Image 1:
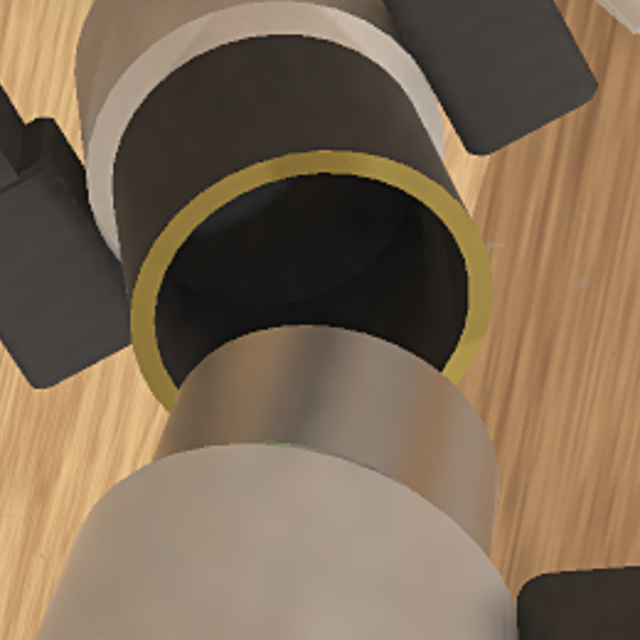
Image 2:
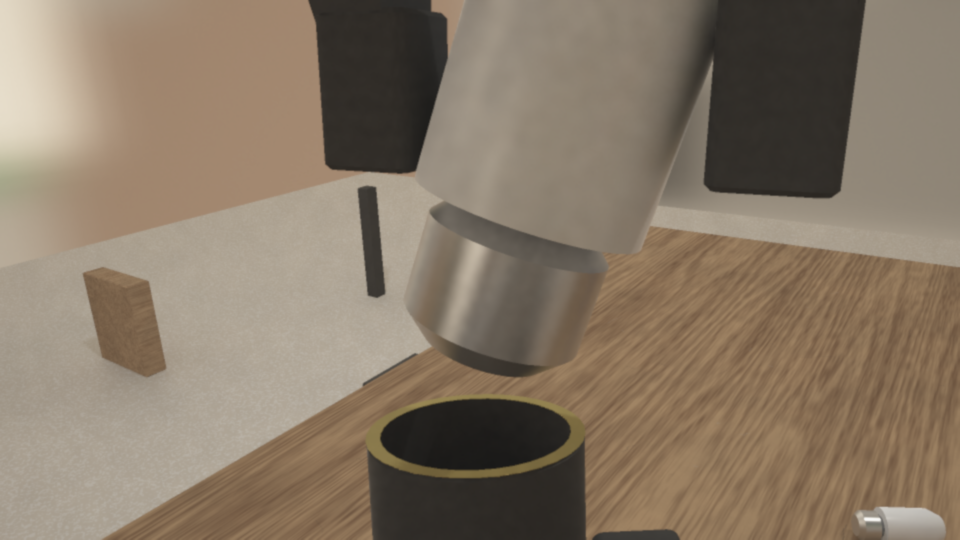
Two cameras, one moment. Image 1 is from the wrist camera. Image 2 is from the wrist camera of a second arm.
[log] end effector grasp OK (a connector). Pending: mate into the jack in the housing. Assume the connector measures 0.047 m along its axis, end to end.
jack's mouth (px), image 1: [313, 311]
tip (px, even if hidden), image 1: [337, 429]
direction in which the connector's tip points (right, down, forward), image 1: [0.24, -0.43, 0.87]
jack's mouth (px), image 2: [475, 430]
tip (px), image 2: [483, 346]
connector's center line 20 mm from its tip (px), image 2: [548, 146]
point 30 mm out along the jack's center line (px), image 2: [463, 109]
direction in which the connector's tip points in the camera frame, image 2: [-0.29, 0.92, 0.26]
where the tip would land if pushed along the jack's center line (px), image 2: [486, 422]
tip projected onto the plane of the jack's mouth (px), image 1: [311, 343]

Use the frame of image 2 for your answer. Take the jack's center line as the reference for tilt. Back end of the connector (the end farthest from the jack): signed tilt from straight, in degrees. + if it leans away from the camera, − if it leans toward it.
-7°

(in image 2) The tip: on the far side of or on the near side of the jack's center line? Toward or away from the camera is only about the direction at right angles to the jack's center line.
far side

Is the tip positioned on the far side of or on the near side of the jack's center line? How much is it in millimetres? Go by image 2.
far side, 1.9 mm

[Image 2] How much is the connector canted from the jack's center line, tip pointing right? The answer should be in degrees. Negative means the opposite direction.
-19

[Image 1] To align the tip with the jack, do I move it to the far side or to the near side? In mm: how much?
near side, 2.1 mm

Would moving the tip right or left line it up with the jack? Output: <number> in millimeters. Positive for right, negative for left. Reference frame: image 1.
0.6

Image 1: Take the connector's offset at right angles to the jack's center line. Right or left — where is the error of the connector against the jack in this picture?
Left
